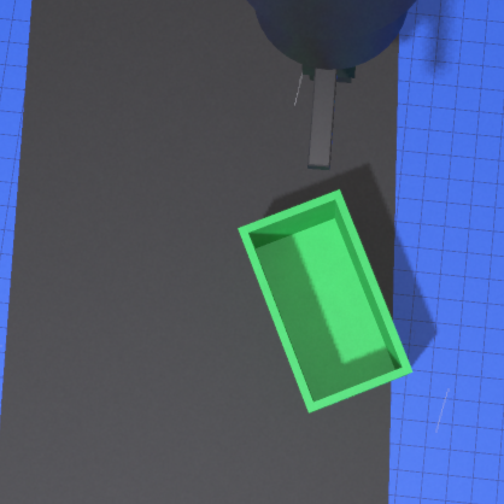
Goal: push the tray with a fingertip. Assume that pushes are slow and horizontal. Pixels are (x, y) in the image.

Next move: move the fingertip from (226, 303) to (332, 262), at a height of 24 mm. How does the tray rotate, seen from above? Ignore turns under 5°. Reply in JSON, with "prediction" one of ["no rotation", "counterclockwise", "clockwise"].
{"prediction": "clockwise"}

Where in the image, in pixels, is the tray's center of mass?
(324, 305)

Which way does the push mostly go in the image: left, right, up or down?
right
